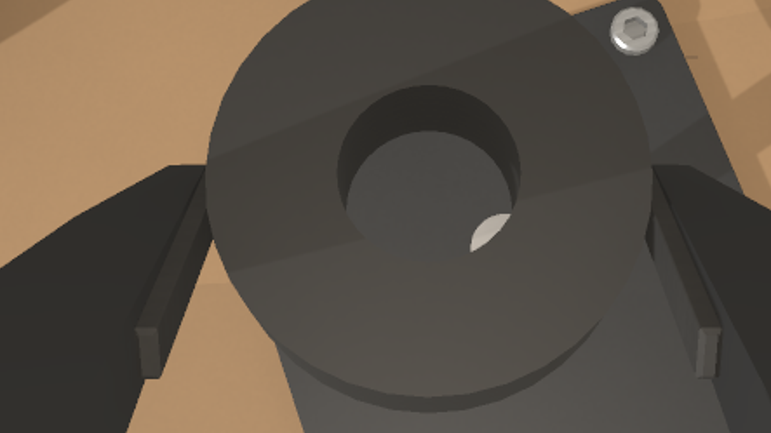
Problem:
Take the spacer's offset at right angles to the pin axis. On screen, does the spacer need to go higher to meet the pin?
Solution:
No
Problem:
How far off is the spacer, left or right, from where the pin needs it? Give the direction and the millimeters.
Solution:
8.6 mm left
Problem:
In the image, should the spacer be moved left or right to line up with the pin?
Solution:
Right
